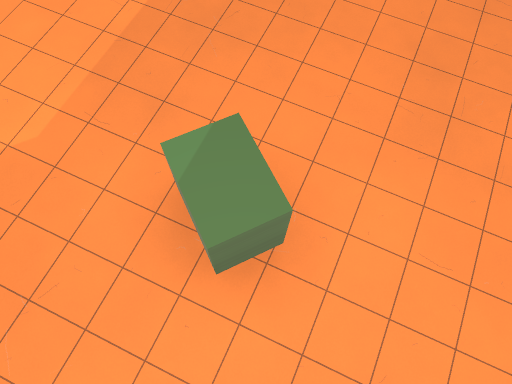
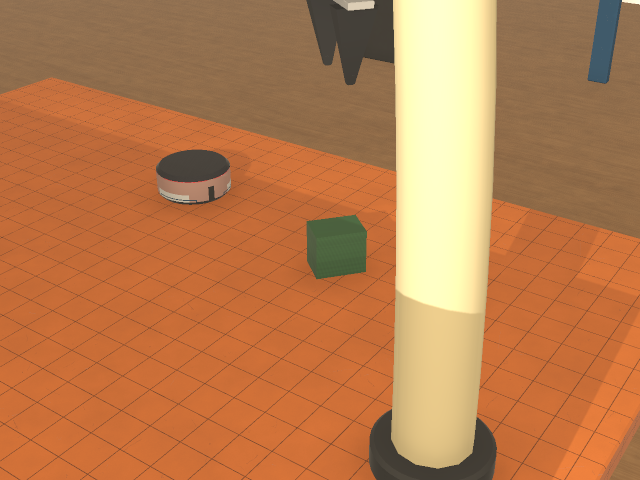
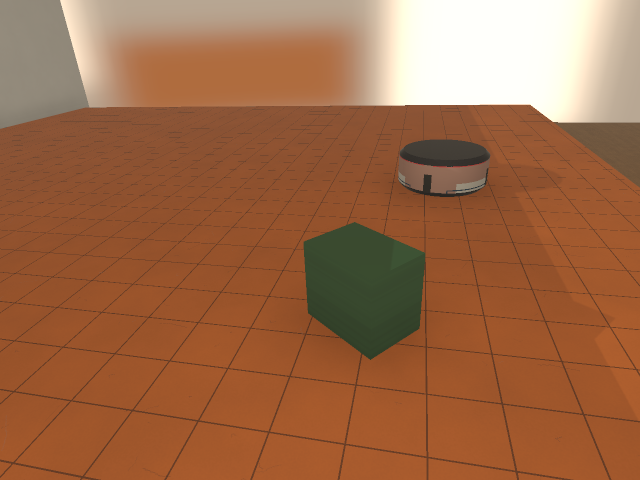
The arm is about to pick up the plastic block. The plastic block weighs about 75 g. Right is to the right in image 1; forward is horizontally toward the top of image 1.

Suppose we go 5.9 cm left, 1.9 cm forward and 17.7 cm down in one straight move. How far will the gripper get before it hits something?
All the way
